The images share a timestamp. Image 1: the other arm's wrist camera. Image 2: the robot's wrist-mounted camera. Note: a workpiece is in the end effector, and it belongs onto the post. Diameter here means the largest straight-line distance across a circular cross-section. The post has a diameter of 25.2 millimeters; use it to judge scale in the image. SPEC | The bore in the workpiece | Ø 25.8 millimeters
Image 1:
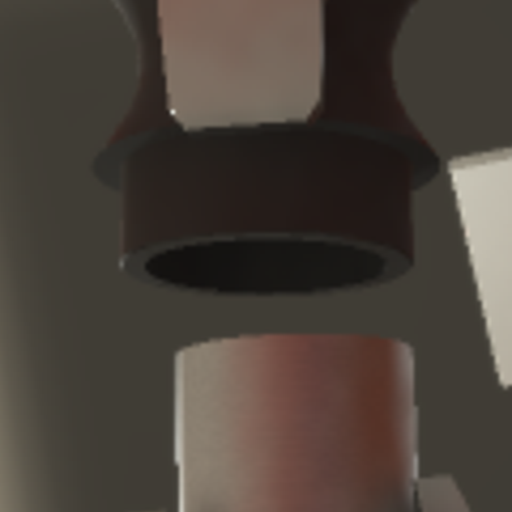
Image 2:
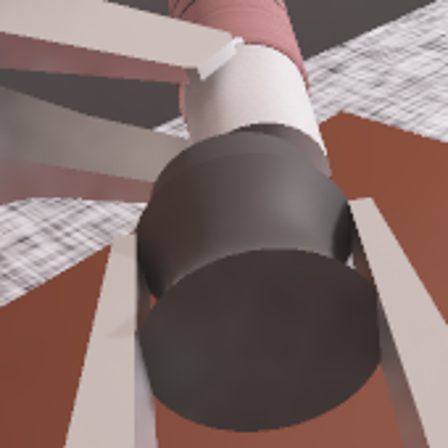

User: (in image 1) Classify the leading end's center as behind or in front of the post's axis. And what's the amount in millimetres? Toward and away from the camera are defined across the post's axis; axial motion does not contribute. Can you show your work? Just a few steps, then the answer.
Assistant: Image 1: leading end at [266, 268], post at [294, 353]
Image 2: leading end at [237, 204], post at [262, 180]
Let g be the gap along the axis, d the offset away from image 1's camera, and s the offset to the right in image 1
s ≈ -2.7 mm
In image 1 it looks 9.2 mm out along the axis: 0.99 g - 0.16 d = 9.2
In image 2 it looks -5.2 mm across the axis (right is positive): 1.0 d + 0.06 s = -5.2
Solving: g = 8.5 mm, d = -5.0 mm
Answer: 5.0 mm in front
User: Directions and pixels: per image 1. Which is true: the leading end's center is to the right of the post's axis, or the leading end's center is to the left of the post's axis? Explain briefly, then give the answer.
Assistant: Leading end at [266, 268], post at [294, 353]
Gap along the axis ≈ 8.5 mm
Pushed straight on, it lands at [268, 346]
Its miss has a component of 25.8 px to the left
Scale that way ≈ 9.45 px/mm
Offset = 25.8 / 9.45 = 2.7 mm
Answer: left
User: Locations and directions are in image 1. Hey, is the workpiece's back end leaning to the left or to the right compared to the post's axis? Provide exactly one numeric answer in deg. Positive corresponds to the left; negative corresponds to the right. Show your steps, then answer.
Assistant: Leading end at [266, 268]
10 mm back along its center line: [266, 177]
If it were straight, that would be at [264, 177]
The difference has a component of 1.8 px to the right
At about 9.36 px/mm, that's 1.8 / 9.36 = 0.2 mm
Its back end leans asin(0.2 / 10) = 1° that way, so its leading end points to the left
Answer: -1
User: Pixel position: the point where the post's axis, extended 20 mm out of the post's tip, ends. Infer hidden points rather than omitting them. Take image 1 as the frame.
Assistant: [289, 175]
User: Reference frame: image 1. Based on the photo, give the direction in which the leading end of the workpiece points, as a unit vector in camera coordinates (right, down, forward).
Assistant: [0.00, 0.97, -0.23]
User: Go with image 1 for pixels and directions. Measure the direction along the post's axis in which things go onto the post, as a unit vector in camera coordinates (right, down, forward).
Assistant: [0.02, 0.98, -0.22]
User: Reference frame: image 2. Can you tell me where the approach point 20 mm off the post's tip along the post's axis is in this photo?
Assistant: [277, 251]
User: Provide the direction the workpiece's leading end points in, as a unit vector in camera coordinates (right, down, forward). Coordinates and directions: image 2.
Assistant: [-0.10, -0.52, 0.85]
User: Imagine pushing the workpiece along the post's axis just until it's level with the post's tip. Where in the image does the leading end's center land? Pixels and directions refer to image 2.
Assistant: [232, 175]
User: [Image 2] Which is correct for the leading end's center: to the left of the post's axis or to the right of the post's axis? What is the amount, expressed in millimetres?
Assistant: 5.2 mm left
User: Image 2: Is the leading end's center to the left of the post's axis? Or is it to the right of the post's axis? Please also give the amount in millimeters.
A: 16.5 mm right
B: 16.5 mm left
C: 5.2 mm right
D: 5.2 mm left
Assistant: D
